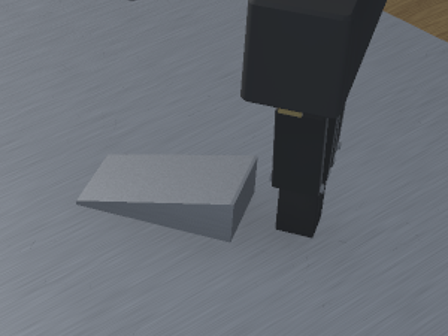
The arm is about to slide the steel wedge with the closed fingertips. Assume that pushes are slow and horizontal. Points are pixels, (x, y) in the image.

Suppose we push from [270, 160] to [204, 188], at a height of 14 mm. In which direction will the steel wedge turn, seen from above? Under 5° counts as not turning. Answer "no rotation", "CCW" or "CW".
CW

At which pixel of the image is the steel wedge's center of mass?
[186, 190]

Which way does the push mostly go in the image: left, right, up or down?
left
